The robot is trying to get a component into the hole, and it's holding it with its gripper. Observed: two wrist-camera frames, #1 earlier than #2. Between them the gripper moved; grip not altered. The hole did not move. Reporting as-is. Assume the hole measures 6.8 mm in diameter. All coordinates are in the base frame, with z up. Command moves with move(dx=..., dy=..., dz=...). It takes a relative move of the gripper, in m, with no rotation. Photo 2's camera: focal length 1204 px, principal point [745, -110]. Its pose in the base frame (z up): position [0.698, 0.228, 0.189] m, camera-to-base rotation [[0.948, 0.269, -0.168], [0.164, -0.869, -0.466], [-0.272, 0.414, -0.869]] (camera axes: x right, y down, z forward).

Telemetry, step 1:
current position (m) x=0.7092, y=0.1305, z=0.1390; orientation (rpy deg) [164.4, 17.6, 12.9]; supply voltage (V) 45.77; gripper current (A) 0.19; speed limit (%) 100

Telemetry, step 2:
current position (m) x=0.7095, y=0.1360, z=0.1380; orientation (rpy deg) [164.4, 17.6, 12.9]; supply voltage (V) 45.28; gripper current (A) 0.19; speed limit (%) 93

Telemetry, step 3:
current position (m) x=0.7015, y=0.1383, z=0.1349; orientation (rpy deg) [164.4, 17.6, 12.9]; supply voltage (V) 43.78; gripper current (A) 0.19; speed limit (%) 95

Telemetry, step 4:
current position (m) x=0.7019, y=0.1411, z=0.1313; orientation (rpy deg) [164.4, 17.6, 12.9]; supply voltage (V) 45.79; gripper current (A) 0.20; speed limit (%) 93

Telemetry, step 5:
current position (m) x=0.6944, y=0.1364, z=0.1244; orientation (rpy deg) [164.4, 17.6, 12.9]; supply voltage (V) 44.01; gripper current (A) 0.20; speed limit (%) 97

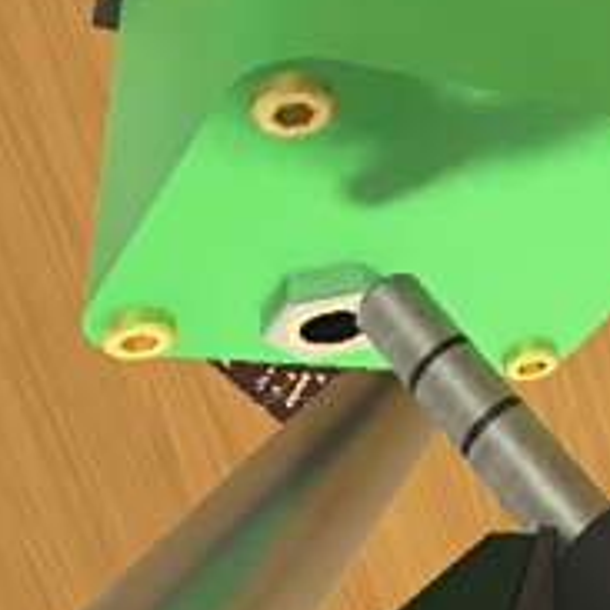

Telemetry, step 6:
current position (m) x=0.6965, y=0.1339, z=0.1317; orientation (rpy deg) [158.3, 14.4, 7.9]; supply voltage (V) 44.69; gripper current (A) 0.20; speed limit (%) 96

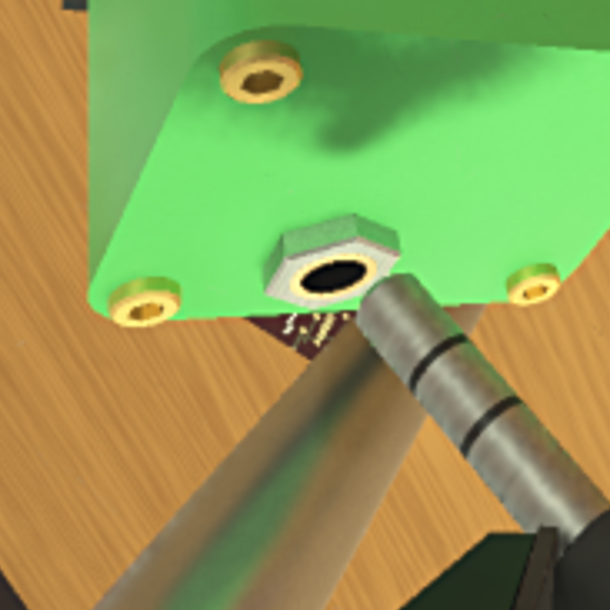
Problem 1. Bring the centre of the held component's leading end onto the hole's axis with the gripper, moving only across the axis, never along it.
move(dx=-0.0043, dy=-0.0165, dz=-0.0021)

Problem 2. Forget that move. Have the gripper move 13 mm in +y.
move(dx=0.0000, dy=0.0130, dz=0.0000)

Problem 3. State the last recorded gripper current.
0.20 A
